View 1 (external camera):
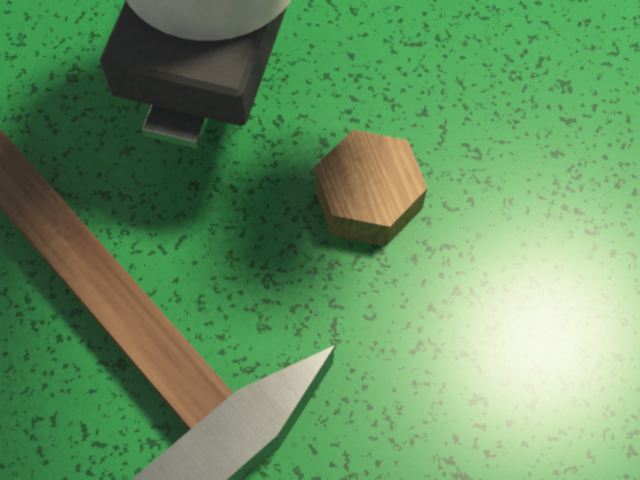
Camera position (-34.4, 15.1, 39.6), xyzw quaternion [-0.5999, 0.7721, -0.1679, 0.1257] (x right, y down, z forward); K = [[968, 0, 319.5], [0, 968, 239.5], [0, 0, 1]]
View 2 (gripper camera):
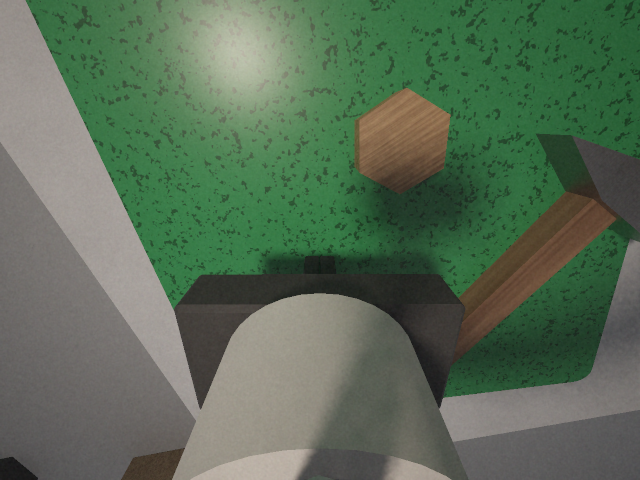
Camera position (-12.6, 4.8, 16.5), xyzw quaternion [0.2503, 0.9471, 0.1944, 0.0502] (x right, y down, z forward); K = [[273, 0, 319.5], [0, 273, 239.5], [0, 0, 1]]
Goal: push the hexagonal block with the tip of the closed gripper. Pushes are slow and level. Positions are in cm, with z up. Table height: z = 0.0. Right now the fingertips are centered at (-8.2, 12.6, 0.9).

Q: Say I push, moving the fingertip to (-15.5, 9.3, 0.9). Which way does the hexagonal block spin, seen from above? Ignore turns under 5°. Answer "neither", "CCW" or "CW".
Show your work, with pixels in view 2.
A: The push goes from (319, 273) to (403, 171).
In view 2, it goes mostly up.
The center of mass is at (397, 143).
The push's line passes right of the center of mass.
Pushing up, right of the center of mass, turns it counterclockwise.
Answer: CCW
